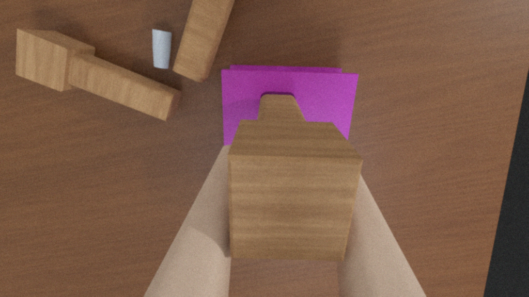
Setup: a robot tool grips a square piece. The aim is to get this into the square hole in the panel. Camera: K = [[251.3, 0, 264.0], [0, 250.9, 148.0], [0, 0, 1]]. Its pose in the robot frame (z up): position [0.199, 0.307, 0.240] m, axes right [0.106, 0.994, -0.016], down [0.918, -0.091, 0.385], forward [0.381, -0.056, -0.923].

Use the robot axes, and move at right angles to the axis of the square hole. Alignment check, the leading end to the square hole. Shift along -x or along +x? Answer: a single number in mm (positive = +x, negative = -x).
0
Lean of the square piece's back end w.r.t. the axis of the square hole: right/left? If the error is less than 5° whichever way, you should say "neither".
neither
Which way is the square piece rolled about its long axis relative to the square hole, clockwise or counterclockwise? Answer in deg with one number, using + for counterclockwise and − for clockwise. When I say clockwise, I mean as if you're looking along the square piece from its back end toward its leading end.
0
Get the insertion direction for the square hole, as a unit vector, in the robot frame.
[0.00, 0.00, -1.00]
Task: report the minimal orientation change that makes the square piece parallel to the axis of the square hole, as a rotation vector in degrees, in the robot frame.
[0, 0, 0]
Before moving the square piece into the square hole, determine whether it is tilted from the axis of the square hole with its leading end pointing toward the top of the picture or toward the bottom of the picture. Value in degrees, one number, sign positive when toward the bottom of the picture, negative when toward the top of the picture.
0
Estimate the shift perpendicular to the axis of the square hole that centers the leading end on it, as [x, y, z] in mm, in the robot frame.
[0.0, 0.0, 0.0]
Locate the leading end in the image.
(277, 112)
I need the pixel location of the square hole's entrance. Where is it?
(277, 109)
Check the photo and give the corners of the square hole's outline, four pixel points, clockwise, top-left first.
(260, 91), (295, 92), (293, 126), (259, 125)
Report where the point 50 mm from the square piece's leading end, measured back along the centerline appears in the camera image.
(280, 138)
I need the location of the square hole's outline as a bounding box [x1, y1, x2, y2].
[259, 91, 295, 126]
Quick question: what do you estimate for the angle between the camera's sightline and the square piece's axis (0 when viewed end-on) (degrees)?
14°
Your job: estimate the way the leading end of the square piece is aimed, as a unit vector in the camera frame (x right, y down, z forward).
[0.02, -0.38, 0.92]
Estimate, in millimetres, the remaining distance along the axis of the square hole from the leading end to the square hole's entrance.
Unclear when looking along the axis: about 3 to 21 mm. A side view would help.
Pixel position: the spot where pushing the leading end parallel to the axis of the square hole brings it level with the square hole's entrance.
(277, 109)
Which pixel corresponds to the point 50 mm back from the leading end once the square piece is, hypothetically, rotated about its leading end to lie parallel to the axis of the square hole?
(280, 138)
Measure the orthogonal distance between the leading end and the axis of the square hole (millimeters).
0 mm
